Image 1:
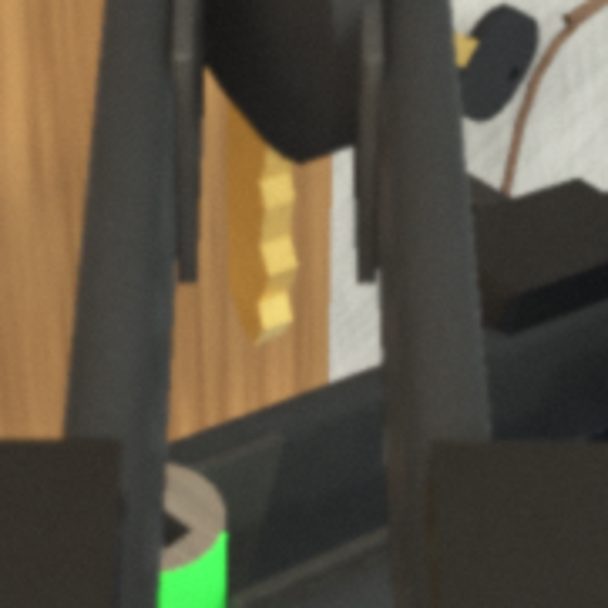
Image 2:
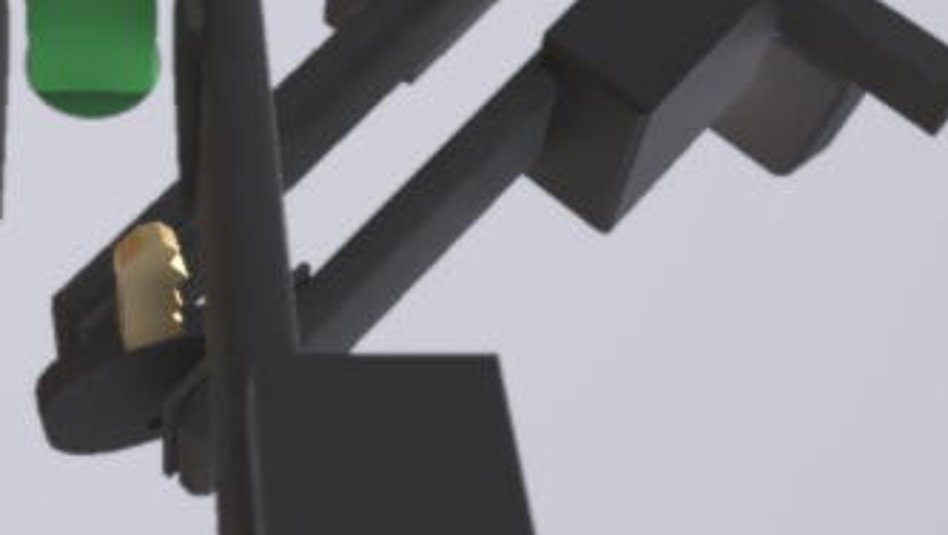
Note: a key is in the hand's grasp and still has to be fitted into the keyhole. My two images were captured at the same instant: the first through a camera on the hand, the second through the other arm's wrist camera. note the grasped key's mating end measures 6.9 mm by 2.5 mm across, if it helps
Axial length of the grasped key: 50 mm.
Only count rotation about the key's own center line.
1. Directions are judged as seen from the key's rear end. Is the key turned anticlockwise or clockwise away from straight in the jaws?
Anticlockwise
